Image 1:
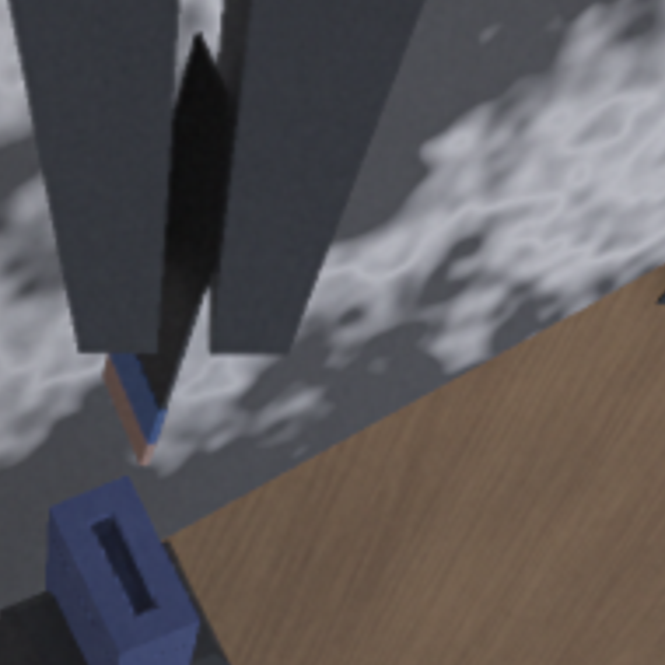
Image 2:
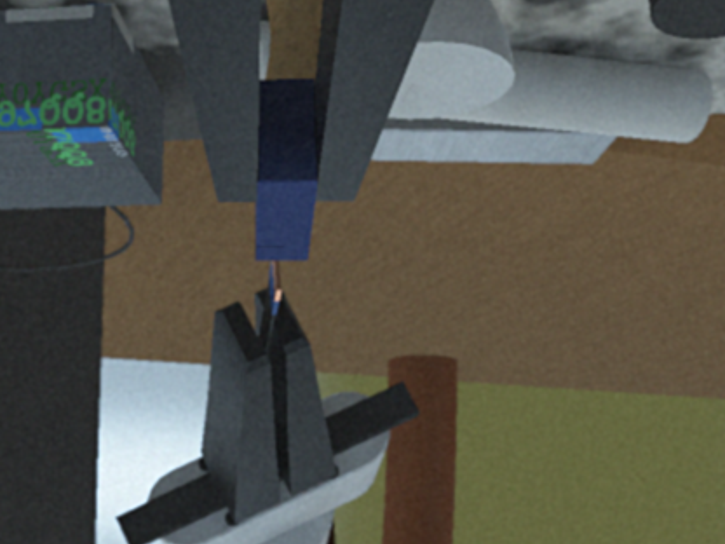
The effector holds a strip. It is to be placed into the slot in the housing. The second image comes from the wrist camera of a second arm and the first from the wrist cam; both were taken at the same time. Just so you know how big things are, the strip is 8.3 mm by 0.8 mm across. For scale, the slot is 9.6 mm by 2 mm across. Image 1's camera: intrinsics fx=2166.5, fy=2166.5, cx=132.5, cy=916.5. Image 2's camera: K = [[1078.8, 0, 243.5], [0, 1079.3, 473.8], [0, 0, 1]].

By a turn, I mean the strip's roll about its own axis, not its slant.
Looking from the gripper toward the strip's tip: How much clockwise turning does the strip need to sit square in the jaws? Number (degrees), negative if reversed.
22
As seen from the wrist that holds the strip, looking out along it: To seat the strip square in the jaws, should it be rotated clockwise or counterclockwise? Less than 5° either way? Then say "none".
Clockwise
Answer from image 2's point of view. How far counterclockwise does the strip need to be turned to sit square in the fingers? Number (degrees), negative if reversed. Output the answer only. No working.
22
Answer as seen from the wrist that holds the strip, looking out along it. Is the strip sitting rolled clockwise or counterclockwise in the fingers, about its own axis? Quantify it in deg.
Counterclockwise, 22°
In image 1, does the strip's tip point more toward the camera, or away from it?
Away
